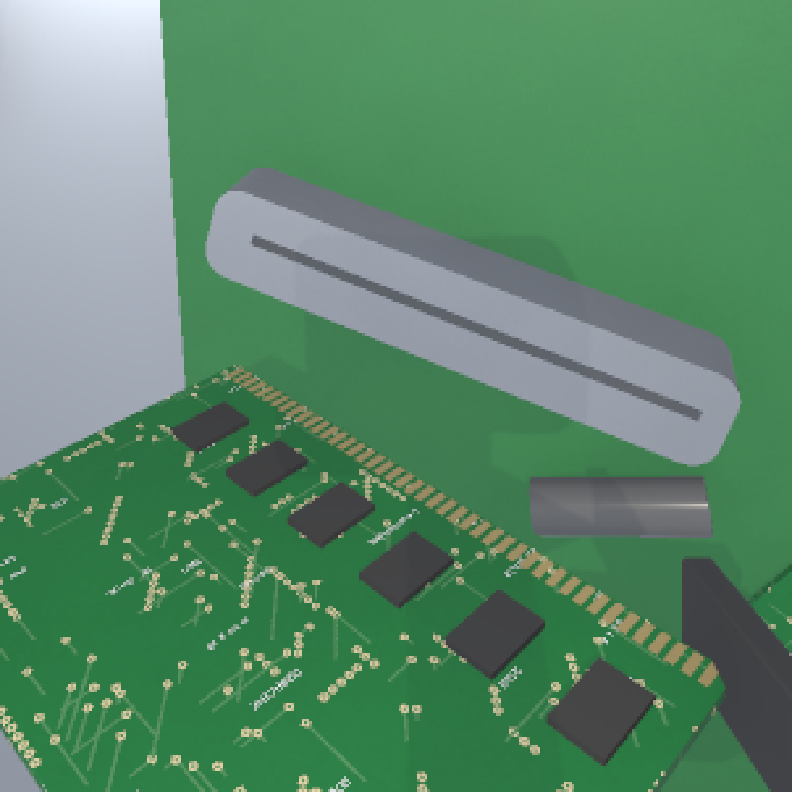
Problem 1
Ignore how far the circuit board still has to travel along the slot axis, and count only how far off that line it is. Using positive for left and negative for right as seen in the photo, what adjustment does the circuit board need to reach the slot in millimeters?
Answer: +2.7 mm

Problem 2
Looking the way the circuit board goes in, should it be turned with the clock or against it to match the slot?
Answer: With it

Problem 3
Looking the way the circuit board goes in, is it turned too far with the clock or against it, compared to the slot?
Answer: Against it

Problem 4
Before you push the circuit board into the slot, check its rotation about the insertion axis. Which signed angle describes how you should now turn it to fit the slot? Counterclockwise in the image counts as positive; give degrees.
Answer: -15°

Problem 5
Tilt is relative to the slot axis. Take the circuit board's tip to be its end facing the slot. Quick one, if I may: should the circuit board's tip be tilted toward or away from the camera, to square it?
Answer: Away

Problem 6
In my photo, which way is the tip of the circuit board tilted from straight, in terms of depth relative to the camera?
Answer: Toward the camera

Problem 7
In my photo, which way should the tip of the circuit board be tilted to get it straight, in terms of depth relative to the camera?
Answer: Away from the camera

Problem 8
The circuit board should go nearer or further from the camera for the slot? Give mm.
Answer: Nearer, 1.9 mm.

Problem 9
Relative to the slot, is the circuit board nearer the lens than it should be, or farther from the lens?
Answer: Farther

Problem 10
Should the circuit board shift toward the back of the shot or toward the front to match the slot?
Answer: Toward the front

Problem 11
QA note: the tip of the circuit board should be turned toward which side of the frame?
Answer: Left

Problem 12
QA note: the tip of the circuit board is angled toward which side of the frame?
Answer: Right
